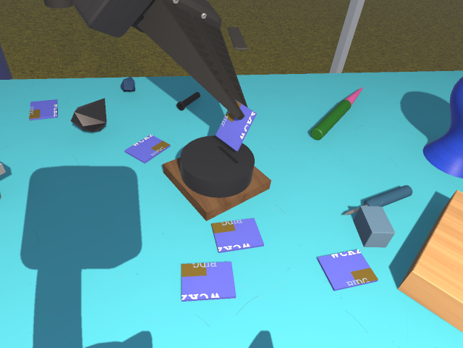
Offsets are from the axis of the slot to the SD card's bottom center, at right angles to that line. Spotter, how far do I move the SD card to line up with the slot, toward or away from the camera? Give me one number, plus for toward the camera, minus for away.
+3.9 mm
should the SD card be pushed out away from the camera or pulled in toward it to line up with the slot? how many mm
pulled in toward the camera, 3.9 mm
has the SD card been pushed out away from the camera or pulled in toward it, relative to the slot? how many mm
pushed out away from the camera, 3.9 mm
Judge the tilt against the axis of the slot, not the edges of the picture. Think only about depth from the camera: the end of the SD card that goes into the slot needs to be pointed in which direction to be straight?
Away from the camera
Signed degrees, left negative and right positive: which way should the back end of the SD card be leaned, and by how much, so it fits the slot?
-20°
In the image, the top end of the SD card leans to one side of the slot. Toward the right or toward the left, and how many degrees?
Toward the right, 20°
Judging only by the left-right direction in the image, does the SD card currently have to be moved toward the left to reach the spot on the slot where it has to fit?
No
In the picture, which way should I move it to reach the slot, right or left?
right
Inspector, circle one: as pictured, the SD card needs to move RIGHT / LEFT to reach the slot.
Right
